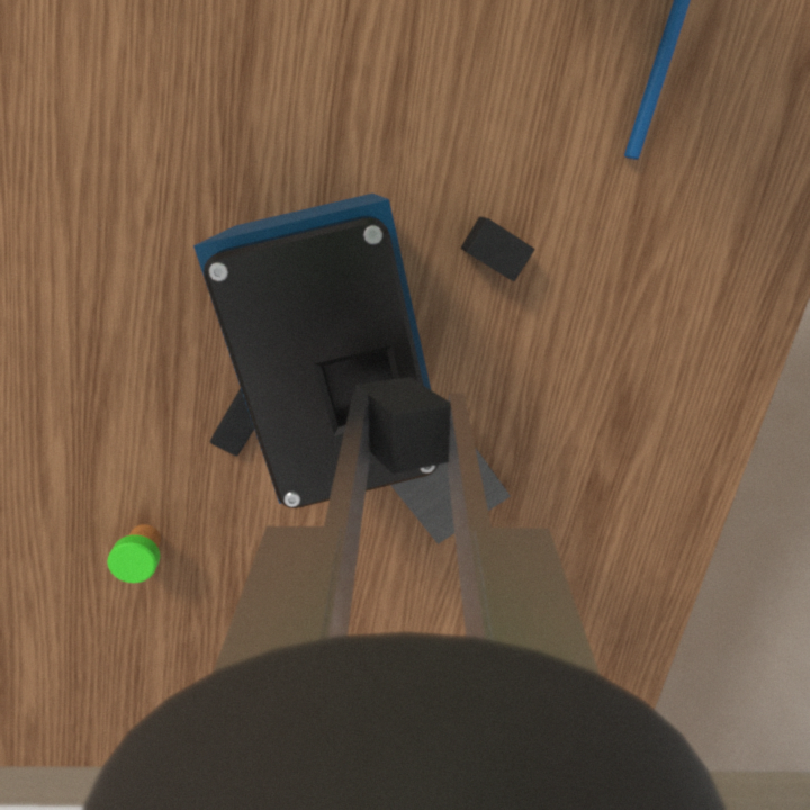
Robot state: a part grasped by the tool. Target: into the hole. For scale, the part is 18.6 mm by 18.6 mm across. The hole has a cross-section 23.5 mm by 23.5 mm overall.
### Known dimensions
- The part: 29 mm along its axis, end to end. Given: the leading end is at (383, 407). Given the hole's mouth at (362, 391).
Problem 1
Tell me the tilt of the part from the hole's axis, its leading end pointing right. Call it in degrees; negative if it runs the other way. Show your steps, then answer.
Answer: Leading end at (383, 407)
20 mm back along its center line: (410, 429)
If it were straight, that would be at (388, 430)
The difference has a component of 22.1 px right
At about 3.39 px/mm, that's 22.1 / 3.39 = 6.5 mm
Its tail end leans asin(6.5 / 20) = 19° that way, so its leading end points left
Answer: -19
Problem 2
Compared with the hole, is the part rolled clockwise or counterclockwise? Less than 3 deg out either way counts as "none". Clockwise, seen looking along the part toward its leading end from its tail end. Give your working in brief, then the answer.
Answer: Across its leading end, its midline runs from (382, 382) to (383, 432)
Matched to the hole, that would run from (377, 383) to (388, 431)
So it's rolled about 12° clockwise
Answer: Clockwise
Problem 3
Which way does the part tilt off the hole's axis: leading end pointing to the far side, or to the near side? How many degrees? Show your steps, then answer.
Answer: Leading end at (383, 407)
20 mm back along its center line: (410, 429)
If it were straight, that would be at (388, 430)
The difference has a component of 3.5 px to the far side
At about 3.14 px/mm, that's 3.5 / 3.14 = 1.1 mm
Its tail end leans asin(1.1 / 20) = 3° that way, so its leading end points to the near side
Answer: Near side, 3 deg
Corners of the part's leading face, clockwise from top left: (357, 386), (407, 378), (407, 428), (358, 437)
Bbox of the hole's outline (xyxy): [321, 351, 402, 429]
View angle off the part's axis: 30 deg
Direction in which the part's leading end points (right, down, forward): [-0.43, -0.31, 0.85]
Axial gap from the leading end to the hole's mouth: 19.9 mm
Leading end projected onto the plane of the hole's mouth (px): (379, 388)
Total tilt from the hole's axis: 19 deg
